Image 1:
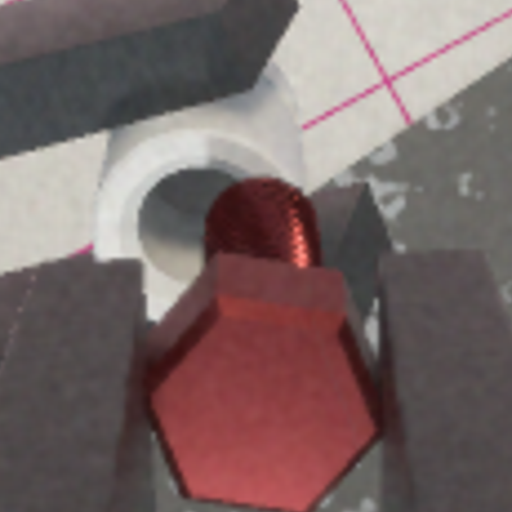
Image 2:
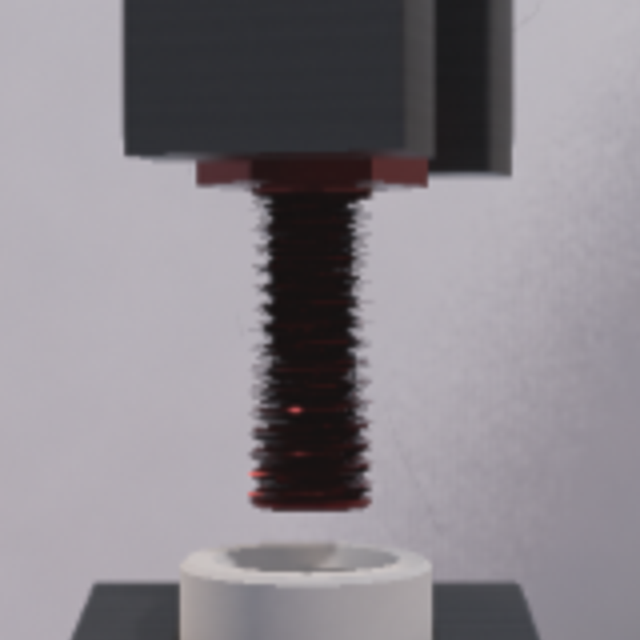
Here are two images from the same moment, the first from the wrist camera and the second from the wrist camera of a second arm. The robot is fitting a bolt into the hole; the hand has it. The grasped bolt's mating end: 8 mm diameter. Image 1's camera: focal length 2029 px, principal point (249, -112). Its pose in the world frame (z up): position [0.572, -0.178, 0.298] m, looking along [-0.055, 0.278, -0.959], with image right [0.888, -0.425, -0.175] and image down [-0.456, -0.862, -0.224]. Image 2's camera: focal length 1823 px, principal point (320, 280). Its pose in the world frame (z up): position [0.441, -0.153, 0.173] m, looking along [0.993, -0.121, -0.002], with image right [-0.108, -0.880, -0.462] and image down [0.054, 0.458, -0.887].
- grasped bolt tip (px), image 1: (261, 228)
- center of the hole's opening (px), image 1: (199, 233)
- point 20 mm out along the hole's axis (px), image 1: (190, 363)
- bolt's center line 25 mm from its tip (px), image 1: (263, 402)
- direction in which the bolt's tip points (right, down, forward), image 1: [0.00, -0.22, 0.97]
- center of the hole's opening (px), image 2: (306, 558)
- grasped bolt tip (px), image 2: (310, 505)
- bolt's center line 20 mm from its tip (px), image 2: (311, 184)
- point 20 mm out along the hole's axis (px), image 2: (307, 223)
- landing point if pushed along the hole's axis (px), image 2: (310, 547)
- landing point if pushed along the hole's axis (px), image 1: (261, 213)
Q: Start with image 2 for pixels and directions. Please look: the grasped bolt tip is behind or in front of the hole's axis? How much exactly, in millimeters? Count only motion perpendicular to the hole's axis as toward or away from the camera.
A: behind, 4.5 mm
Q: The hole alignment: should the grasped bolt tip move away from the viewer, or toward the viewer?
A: toward
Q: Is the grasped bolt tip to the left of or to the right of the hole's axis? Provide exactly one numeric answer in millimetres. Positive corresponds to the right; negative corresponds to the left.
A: 0.3
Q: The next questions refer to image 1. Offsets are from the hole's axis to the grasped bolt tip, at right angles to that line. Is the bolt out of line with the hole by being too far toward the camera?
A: Yes
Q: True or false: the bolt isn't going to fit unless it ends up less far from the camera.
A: False
